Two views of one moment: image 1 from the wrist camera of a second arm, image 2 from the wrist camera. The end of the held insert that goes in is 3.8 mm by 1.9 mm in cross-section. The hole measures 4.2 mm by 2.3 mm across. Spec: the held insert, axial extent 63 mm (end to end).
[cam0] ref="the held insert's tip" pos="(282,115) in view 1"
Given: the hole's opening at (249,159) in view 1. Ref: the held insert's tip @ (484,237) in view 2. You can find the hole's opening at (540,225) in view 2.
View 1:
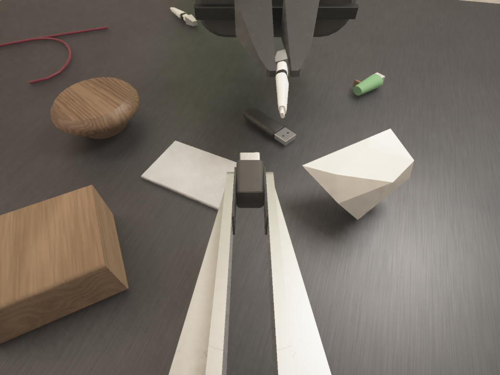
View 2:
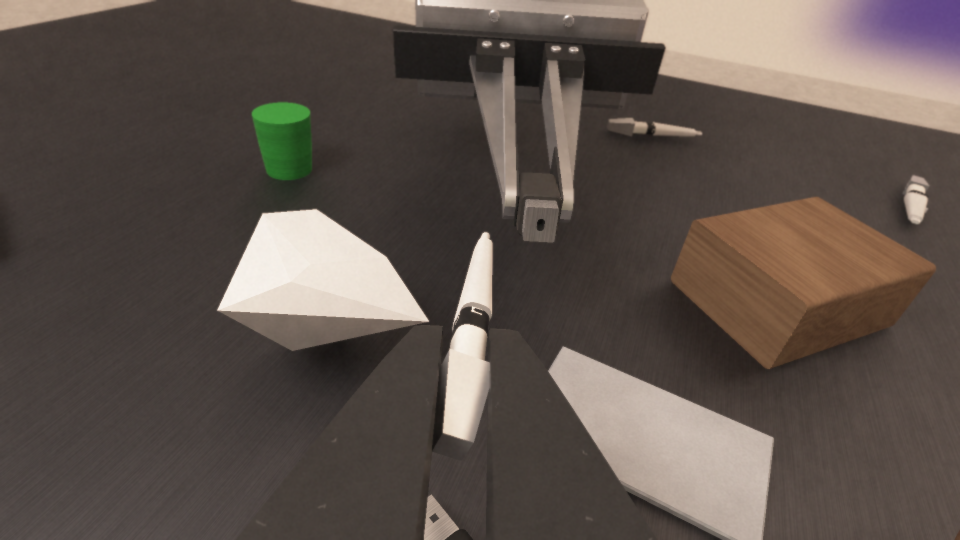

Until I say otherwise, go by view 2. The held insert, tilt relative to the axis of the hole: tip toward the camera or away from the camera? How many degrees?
Toward, 3°
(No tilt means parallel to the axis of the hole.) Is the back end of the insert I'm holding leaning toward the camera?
No.
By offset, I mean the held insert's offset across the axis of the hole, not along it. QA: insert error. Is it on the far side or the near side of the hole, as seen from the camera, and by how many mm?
Near side, 10 mm
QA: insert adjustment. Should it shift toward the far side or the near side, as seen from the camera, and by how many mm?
Far side, 10 mm
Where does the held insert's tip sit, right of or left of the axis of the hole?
Left
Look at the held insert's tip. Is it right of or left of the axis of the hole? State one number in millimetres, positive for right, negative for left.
-16
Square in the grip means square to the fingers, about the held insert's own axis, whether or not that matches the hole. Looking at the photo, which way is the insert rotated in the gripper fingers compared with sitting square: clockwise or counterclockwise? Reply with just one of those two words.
clockwise
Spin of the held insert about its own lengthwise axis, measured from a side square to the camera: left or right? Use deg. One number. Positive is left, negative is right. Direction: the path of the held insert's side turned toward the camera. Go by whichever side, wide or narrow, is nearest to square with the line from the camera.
-15
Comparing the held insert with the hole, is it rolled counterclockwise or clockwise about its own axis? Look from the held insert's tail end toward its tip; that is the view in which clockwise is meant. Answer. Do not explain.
Clockwise
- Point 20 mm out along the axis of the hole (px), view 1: (249,131)
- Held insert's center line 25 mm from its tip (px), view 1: (282,88)
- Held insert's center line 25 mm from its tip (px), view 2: (475,299)
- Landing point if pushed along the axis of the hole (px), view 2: (484,199)
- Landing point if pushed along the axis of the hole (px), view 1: (285,149)
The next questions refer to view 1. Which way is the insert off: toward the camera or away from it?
Toward the camera, 6 mm.
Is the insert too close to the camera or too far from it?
Too close
